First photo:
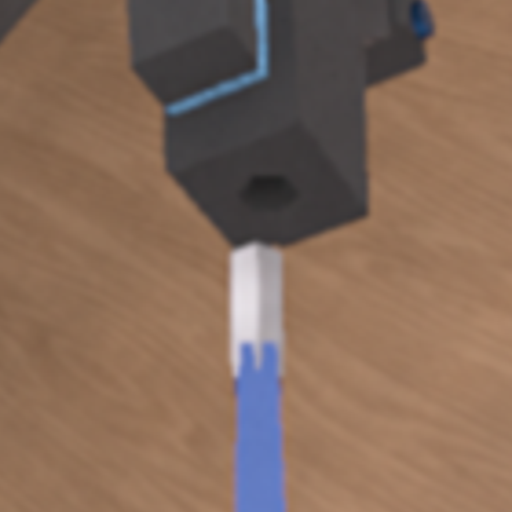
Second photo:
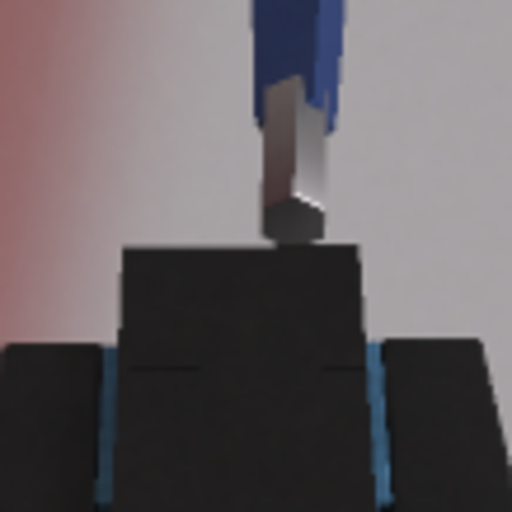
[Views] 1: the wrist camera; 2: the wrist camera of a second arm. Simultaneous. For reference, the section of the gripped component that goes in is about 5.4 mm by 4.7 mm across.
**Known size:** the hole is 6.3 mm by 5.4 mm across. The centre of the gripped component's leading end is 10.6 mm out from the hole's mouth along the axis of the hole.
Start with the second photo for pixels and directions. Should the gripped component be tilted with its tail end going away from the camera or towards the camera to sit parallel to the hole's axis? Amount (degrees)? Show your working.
Tip at (292, 223)
20 mm back along its center line: (297, 60)
If it were straight, that would be at (286, 59)
The difference has a component of 1.7 px away from the camera
At about 10.61 px/mm, that's 1.7 / 10.61 = 0.2 mm
Its tail end leans asin(0.2 / 20) = 1° that way, so its tip points towards the camera
=> towards, 1°
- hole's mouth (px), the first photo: (268, 194)
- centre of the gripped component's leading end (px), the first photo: (256, 260)
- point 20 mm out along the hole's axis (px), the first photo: (276, 363)
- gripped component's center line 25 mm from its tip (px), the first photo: (259, 481)
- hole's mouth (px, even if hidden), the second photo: (241, 325)
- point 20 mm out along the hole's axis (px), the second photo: (239, 146)
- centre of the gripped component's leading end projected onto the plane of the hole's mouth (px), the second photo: (296, 322)
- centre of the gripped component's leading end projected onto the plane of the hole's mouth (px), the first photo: (253, 171)
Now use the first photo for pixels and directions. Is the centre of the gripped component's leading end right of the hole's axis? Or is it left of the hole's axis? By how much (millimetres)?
left, 1.4 mm
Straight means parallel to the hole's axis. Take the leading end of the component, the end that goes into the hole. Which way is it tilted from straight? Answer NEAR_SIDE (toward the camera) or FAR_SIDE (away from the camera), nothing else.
FAR_SIDE
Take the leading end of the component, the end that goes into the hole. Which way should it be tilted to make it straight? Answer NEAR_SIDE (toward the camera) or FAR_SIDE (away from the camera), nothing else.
NEAR_SIDE
